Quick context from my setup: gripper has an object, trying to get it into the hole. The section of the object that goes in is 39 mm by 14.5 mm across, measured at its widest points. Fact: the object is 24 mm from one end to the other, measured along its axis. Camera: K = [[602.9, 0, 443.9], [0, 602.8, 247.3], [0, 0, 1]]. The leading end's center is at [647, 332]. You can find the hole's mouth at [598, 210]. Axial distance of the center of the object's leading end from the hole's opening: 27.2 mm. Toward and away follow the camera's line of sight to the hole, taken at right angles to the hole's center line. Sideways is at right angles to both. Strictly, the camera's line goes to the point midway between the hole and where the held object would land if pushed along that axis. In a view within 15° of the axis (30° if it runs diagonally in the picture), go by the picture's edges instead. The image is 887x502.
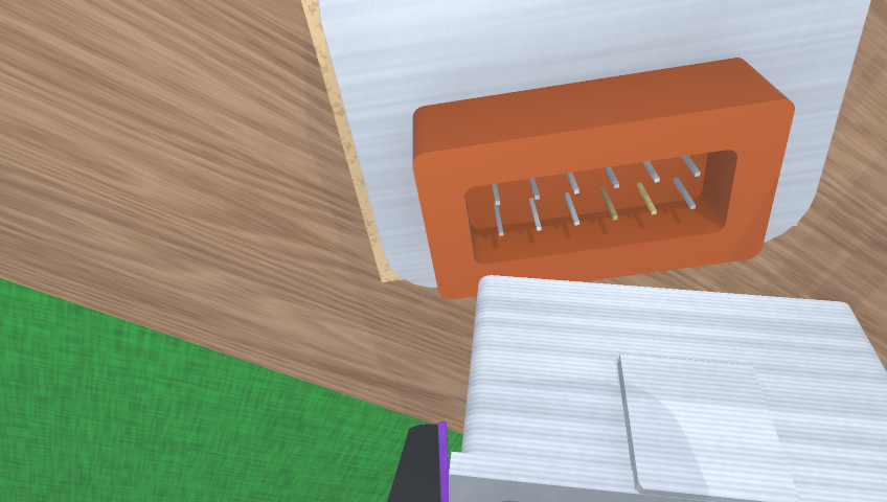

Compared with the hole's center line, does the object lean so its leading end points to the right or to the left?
Right

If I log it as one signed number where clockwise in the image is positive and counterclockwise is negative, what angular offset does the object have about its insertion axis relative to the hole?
8°

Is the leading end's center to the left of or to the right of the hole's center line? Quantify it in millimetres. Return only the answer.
0 mm

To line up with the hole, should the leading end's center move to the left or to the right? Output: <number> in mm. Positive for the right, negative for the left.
0

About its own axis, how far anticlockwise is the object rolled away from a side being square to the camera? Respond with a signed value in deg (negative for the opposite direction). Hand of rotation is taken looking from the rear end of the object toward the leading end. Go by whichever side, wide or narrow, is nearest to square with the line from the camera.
-19

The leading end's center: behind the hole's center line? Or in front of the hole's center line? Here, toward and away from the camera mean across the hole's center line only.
In front

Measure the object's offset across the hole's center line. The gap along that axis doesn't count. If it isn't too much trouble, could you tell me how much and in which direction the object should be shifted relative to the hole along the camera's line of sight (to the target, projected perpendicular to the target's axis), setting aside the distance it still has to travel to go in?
2 mm away from the camera

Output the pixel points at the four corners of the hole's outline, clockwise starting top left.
[463, 188], [739, 148], [724, 231], [475, 265]

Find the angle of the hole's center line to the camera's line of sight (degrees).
38

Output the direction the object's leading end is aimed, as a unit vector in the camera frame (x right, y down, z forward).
[0.11, -0.64, 0.76]

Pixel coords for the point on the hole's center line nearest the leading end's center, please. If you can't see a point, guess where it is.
[654, 344]

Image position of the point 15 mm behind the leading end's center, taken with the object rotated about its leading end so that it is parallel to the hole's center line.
[694, 448]

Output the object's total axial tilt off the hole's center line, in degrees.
9
